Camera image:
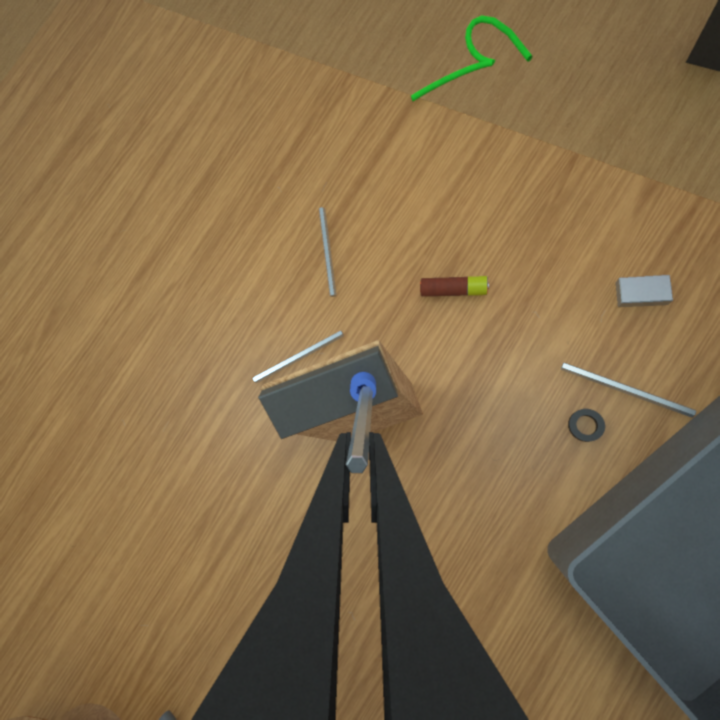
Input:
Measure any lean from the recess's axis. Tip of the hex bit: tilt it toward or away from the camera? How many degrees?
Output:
Toward, 11.0°

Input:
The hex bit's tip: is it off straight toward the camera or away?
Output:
Away, by 11.0°.

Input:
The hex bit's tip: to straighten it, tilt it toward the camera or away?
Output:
Toward, by 11.0°.

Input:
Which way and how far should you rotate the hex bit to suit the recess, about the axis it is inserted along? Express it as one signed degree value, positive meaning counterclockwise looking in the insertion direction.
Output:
+22.8°

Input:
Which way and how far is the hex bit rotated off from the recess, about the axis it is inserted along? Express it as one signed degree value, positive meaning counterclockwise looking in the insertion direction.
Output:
-22.8°

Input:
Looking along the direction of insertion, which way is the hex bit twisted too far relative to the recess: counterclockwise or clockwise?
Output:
clockwise

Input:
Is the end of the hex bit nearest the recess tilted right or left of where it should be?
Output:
right

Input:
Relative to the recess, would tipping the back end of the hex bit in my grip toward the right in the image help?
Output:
Yes

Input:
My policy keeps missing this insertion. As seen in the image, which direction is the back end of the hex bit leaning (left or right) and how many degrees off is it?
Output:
Left, 1.6 degrees

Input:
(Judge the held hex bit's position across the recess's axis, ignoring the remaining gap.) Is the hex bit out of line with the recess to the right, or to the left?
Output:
right

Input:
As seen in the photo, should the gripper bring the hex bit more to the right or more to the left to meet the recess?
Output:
It should bring it more to the left.

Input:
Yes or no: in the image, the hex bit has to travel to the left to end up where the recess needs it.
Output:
Yes
